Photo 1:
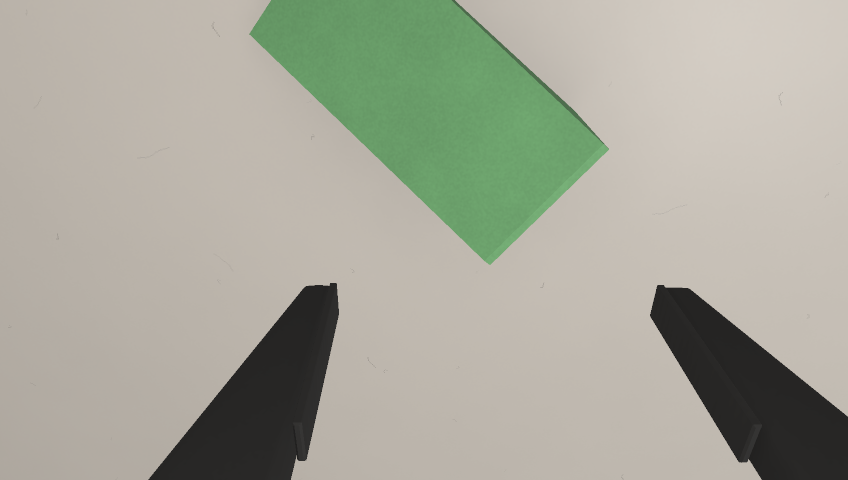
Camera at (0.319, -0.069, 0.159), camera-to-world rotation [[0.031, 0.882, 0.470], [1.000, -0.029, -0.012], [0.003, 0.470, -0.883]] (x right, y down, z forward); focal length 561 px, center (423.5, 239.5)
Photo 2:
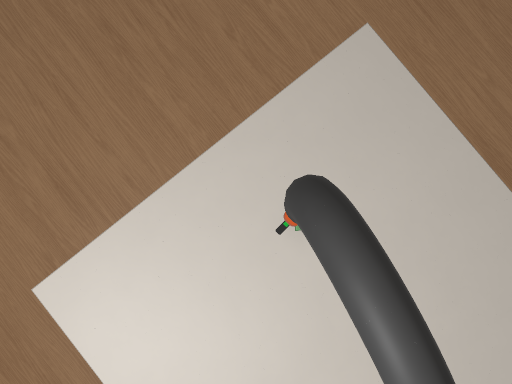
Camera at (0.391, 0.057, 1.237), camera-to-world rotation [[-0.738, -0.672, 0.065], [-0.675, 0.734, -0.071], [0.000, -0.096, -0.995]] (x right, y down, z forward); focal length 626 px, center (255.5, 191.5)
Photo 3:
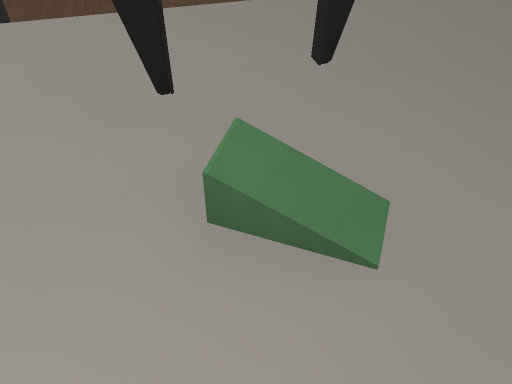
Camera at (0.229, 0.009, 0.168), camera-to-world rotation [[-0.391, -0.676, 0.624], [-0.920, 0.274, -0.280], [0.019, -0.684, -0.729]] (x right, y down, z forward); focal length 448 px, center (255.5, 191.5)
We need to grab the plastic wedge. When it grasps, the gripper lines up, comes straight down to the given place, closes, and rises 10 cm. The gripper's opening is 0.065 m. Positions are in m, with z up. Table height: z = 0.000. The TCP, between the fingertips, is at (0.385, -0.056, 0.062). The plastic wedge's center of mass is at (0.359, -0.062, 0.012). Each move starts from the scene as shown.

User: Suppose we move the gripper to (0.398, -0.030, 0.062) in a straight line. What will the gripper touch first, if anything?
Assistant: Nothing

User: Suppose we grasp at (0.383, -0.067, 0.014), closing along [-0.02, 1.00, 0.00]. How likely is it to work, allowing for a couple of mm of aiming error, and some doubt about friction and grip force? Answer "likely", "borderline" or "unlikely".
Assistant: unlikely

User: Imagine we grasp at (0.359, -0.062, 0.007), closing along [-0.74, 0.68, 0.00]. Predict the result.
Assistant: It's held firmly, and lifts cleanly.

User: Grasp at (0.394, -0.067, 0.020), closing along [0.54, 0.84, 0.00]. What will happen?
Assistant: The fingers miss it, and close on air.

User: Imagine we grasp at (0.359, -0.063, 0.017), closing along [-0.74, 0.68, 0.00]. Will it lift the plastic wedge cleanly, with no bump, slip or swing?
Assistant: Yes

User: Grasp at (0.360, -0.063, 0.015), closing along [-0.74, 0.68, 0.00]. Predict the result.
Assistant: It's held firmly, and lifts cleanly.

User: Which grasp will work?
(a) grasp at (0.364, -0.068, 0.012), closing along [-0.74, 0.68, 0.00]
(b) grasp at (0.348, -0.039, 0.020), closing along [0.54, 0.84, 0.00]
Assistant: (a)

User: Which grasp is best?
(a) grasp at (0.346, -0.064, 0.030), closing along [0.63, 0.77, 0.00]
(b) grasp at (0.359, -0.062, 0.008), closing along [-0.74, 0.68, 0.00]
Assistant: (b)

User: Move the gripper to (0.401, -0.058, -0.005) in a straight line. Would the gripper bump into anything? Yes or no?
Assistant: Yes
